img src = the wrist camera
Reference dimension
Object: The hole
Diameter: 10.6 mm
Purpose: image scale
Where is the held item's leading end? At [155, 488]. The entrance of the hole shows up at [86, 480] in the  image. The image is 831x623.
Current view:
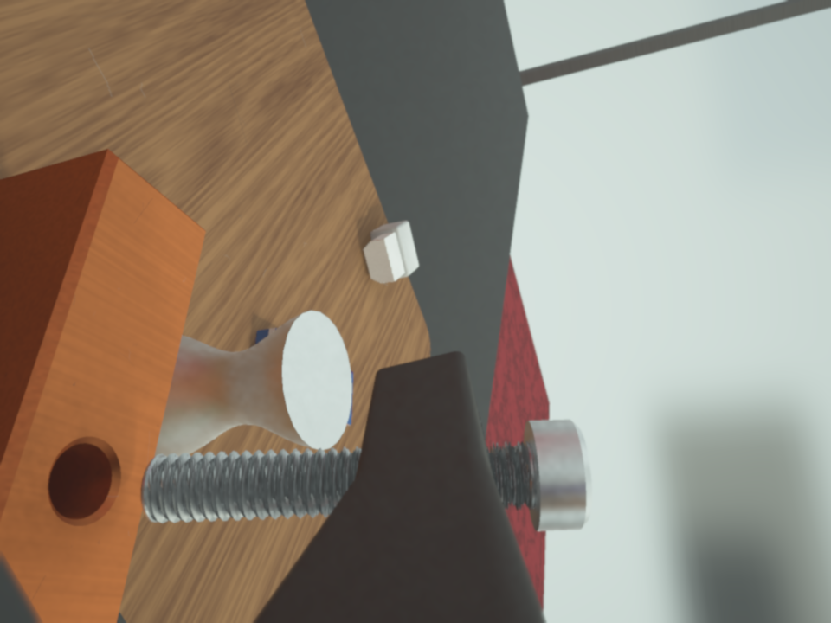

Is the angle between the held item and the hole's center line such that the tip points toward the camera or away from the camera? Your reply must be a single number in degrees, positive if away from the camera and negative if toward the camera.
-18
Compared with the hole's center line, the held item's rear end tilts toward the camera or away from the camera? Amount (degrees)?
18 degrees away
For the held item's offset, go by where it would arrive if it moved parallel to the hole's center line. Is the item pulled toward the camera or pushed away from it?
pushed
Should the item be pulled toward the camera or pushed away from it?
pulled
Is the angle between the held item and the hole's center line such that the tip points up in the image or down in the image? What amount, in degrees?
1 degree up
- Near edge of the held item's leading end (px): [139, 489]
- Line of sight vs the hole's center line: 42 degrees
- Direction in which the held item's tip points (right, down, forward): [-1.00, 0.04, 0.03]
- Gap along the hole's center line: 6.9 mm
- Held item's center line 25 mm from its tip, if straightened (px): [302, 481]
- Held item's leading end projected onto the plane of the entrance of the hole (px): [119, 489]
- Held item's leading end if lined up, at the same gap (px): [123, 478]
